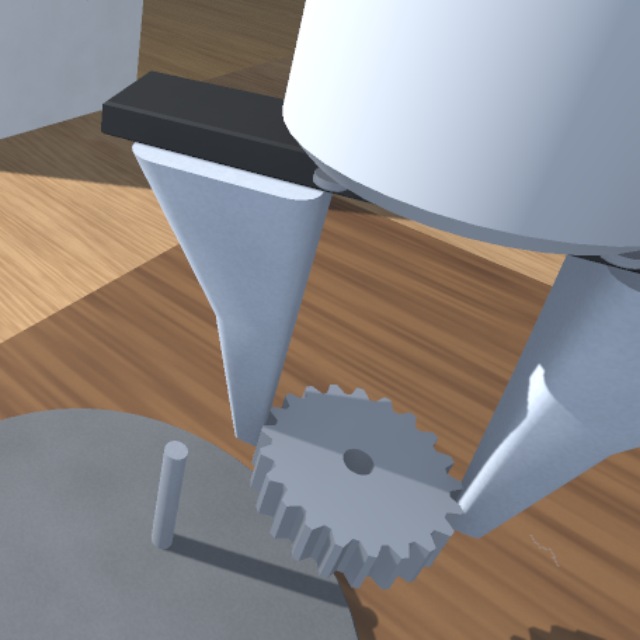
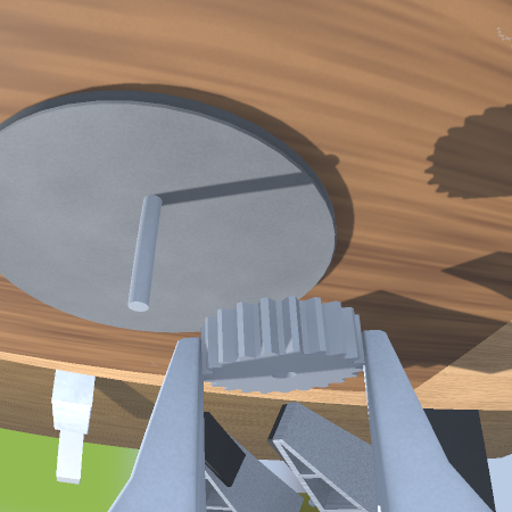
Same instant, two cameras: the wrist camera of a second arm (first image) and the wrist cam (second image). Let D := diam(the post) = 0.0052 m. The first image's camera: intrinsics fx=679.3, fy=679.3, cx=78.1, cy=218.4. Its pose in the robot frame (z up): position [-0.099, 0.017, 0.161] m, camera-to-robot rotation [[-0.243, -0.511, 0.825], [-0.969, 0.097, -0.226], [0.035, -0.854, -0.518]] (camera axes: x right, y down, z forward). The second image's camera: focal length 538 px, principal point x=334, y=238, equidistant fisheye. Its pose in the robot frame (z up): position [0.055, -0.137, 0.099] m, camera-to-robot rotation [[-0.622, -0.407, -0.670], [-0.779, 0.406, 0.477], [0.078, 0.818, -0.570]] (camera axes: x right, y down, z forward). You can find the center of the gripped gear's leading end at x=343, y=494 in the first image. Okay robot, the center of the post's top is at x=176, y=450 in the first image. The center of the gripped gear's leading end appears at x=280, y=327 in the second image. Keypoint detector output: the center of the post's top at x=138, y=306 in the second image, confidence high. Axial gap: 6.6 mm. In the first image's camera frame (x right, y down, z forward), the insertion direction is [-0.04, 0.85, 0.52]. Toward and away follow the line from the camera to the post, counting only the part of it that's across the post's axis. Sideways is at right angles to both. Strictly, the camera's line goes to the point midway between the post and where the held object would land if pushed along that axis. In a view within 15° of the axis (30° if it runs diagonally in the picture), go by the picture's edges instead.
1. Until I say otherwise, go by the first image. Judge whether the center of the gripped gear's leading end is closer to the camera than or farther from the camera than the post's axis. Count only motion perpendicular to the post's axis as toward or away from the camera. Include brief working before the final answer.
The first image: leading end at x=343, y=494, post at x=176, y=450
The second image: leading end at x=280, y=327, post at x=138, y=306
Let g be the gap along the axis, d the offset away from the first image's camera, and s the offset to the right in the first image
s ≈ 34.6 mm
In the first image it looks -1.3 mm out along the axis: 0.66 g + 0.74 d - 0.12 s = -1.3
In the second image it looks 0.8 mm out along the axis: 0.89 g - 0.42 d - 0.17 s = 0.8
Solving: g = 6.6 mm, d = -2.0 mm
Answer: closer
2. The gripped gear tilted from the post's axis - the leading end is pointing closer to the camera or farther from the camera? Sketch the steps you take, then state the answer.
Leading end at x=343, y=494
10 mm back along its center line: x=356, y=466
If it were straight, that would be at x=355, y=461
The difference has a component of 4.2 px closer to the camera
At about 3.91 px/mm, that's 4.2 / 3.91 = 1.1 mm
Its rear end leans asin(1.1 / 10) = 6° that way, so its leading end points farther from the camera
Answer: farther
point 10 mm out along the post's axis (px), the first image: x=181, y=418
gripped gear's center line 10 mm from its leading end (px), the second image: x=283, y=368
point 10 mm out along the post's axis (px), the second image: x=134, y=344
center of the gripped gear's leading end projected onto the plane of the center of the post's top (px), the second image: x=279, y=302
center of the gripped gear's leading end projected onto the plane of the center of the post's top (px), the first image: x=335, y=515
